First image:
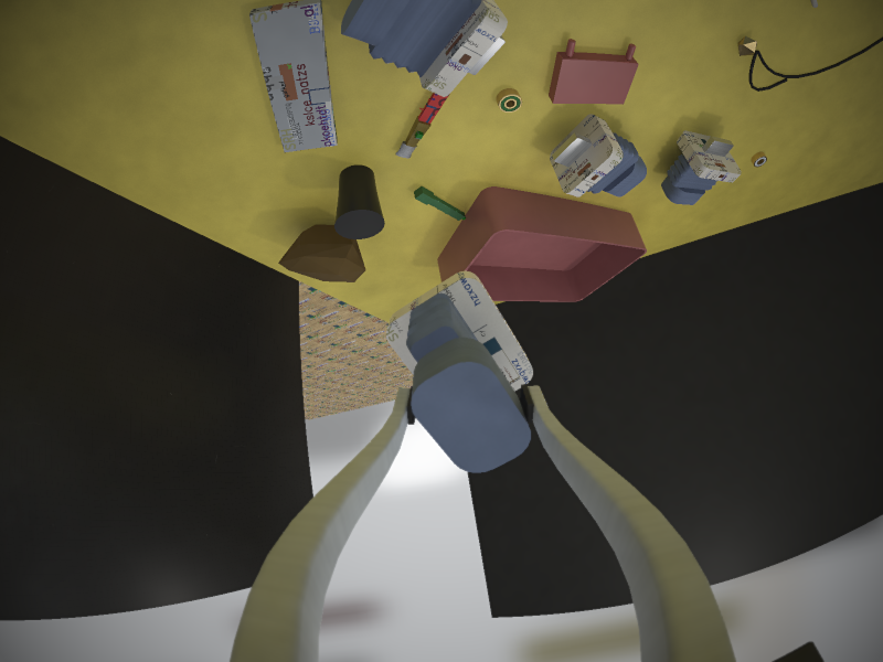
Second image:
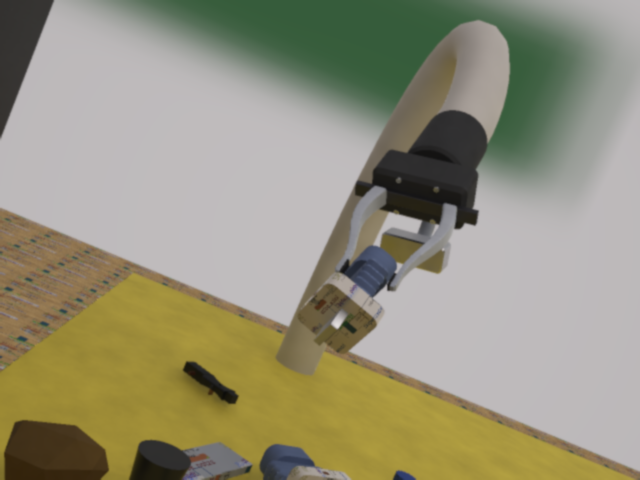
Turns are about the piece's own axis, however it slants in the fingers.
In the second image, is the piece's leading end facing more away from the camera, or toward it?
Toward
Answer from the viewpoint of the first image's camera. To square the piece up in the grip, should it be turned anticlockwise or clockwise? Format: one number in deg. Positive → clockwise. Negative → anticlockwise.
31
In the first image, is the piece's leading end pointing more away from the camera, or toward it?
Away
